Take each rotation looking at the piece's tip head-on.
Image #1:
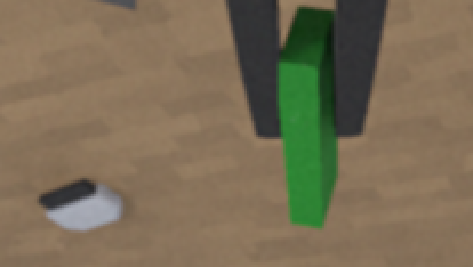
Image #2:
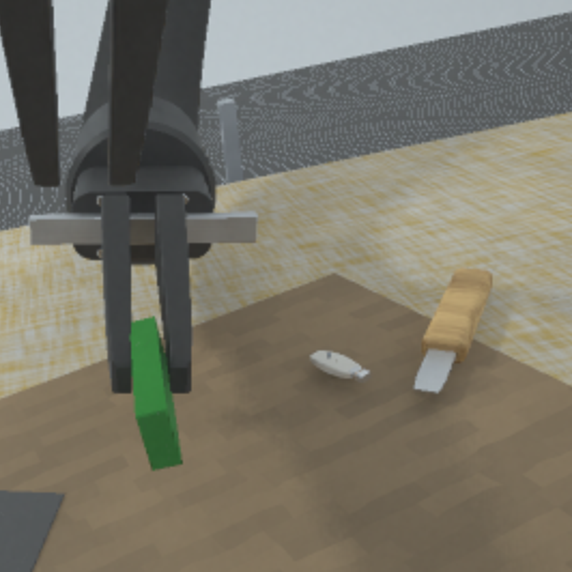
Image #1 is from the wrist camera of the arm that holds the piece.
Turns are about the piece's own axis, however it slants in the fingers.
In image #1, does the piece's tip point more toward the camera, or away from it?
Away

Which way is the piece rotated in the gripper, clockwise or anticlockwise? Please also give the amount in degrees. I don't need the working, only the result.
Anticlockwise, 14°
